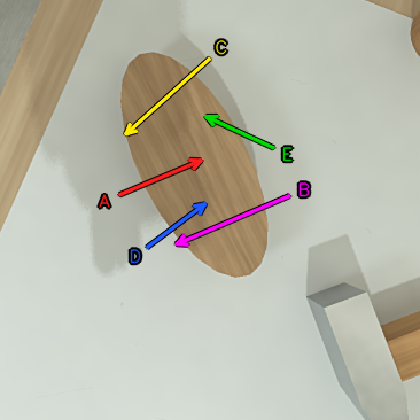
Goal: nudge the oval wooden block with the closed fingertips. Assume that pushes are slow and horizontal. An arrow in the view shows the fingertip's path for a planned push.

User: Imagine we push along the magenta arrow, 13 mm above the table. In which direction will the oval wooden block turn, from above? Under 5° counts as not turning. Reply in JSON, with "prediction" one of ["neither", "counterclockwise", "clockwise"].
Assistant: {"prediction": "clockwise"}
